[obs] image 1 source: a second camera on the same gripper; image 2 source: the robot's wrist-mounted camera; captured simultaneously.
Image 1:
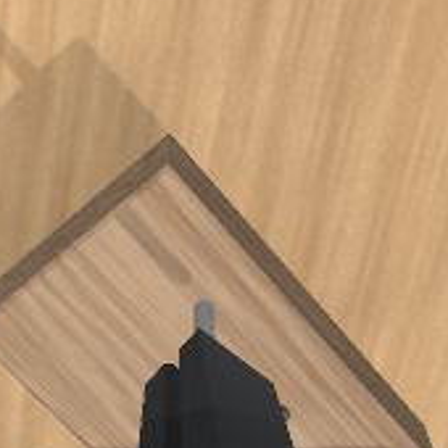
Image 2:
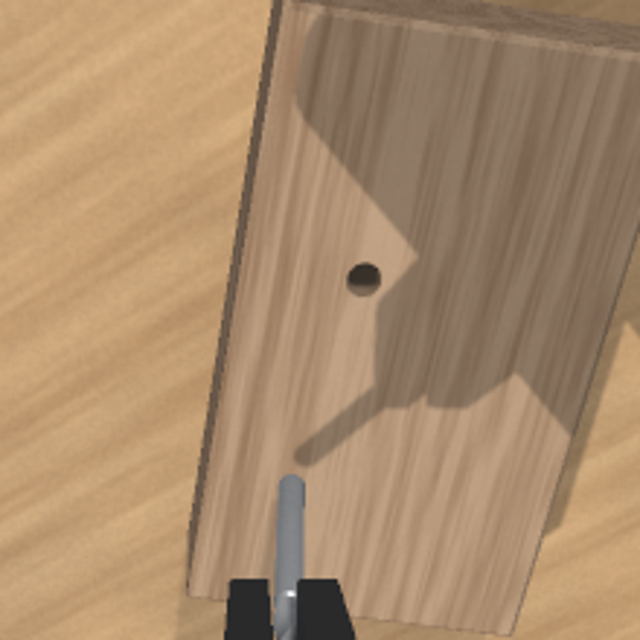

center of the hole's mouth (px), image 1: (278, 415)
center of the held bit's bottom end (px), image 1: (204, 309)
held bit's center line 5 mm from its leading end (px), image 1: (204, 320)
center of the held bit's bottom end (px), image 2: (291, 484)
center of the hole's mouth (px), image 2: (364, 280)
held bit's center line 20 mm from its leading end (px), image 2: (289, 576)
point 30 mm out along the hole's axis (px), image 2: (392, 387)
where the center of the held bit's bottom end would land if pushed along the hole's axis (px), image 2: (290, 469)
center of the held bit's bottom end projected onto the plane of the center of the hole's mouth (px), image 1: (203, 299)

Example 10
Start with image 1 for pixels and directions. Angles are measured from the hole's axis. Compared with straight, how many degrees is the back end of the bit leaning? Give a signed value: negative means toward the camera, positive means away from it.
-5°

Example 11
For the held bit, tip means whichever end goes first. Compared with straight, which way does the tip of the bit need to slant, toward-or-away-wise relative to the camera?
Toward the camera

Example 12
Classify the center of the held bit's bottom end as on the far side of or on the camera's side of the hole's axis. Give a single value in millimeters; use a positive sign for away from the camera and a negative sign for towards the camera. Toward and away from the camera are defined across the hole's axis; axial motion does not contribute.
-22.8

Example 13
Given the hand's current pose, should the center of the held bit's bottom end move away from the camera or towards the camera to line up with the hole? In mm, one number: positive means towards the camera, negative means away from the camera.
-22.8

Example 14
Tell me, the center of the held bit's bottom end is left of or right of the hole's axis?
left

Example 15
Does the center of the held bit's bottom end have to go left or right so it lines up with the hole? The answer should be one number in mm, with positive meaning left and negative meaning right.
-10.5
